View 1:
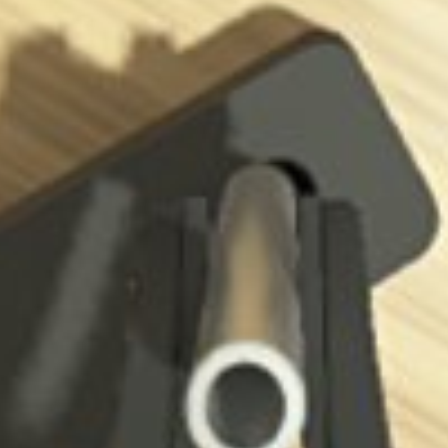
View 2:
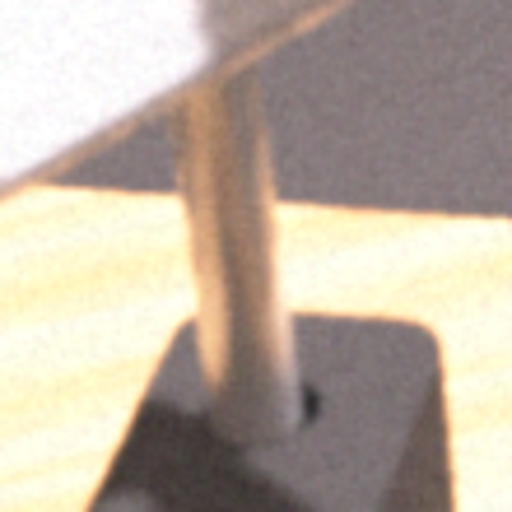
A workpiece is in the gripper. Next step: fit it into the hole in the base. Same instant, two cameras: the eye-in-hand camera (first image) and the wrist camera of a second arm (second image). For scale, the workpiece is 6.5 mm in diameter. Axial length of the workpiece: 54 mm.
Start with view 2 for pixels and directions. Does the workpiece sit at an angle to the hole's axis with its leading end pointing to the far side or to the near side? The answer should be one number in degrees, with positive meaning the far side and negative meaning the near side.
0
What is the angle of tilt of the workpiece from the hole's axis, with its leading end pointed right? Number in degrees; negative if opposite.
0
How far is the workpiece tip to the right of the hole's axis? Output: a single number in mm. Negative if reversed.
-1.3
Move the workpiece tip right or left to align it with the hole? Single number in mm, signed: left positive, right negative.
-1.3
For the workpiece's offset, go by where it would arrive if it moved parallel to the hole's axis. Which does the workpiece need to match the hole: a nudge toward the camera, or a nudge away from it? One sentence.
It needs a nudge away from the camera.
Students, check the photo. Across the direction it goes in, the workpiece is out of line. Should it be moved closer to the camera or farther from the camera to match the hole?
Farther
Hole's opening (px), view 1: (281, 198)
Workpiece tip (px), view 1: (259, 201)
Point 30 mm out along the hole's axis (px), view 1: (283, 285)
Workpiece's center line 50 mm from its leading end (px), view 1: (246, 383)
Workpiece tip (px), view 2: (257, 417)
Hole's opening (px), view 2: (274, 405)
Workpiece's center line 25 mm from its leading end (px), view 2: (217, 121)
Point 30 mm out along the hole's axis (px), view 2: (228, 46)
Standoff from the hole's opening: 0.2 mm
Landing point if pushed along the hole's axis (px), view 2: (257, 419)
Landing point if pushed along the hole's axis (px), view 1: (259, 201)
